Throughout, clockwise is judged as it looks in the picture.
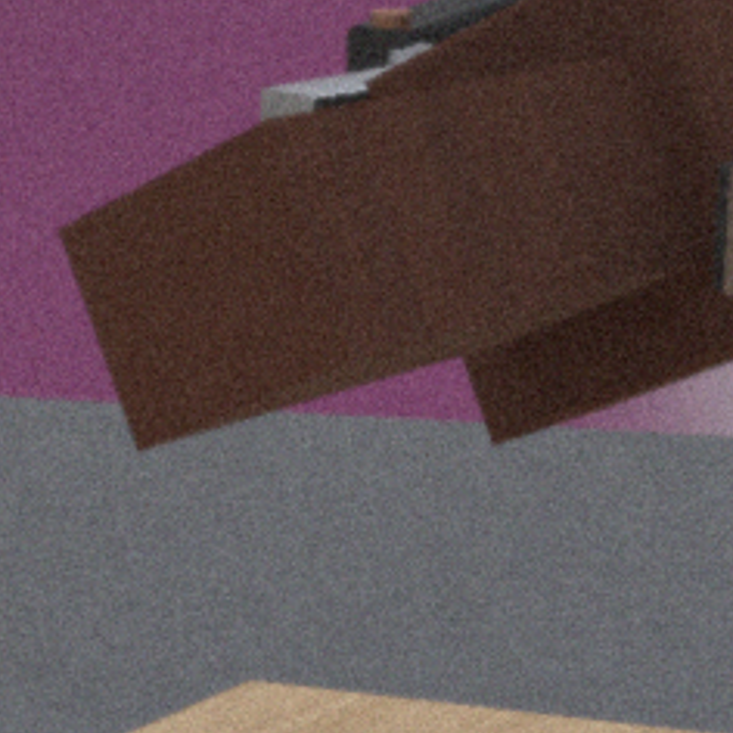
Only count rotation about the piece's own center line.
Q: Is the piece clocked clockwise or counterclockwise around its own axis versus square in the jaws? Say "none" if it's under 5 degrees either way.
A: Counterclockwise

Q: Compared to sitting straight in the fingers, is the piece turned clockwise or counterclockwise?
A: Counterclockwise
